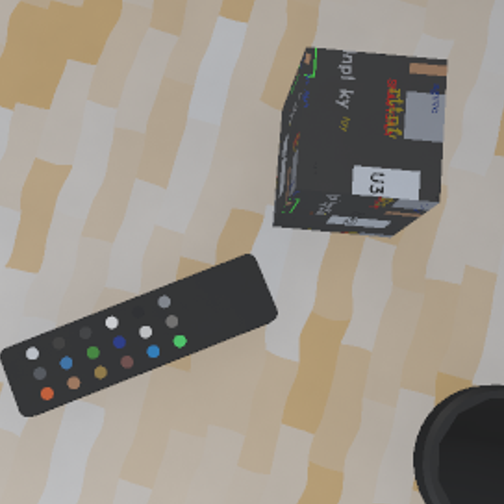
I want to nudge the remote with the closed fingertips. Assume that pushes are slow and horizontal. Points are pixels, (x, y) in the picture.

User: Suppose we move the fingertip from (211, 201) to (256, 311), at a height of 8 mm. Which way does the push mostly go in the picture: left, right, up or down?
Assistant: down

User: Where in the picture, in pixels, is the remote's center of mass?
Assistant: (139, 335)

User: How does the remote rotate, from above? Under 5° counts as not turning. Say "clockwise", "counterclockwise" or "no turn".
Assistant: clockwise
